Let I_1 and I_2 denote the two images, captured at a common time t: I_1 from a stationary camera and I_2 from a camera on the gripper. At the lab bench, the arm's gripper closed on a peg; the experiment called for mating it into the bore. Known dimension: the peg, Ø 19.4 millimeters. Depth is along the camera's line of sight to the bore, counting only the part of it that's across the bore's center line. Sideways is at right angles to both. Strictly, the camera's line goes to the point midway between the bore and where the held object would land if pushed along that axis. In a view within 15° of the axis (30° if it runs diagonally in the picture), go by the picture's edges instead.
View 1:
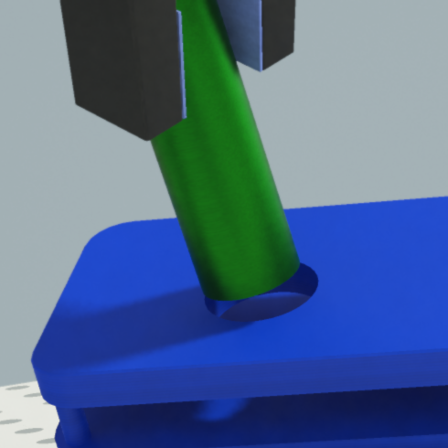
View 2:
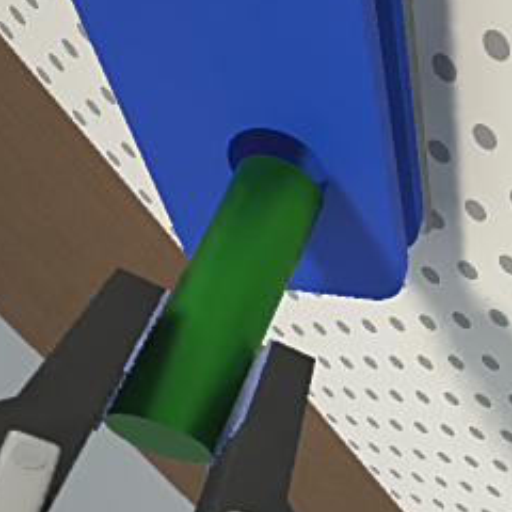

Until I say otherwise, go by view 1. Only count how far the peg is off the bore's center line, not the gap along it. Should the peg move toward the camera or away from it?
away

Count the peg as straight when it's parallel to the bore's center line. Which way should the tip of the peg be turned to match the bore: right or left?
Left

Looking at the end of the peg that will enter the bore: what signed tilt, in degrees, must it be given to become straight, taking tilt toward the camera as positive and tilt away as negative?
-6°

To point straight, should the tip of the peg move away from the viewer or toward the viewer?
away

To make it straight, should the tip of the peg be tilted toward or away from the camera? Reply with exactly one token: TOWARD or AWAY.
AWAY

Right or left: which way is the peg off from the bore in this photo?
It's off to the left.

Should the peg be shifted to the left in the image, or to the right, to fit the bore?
It should be shifted to the right.

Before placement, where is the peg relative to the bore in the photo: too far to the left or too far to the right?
It's too far to the left.
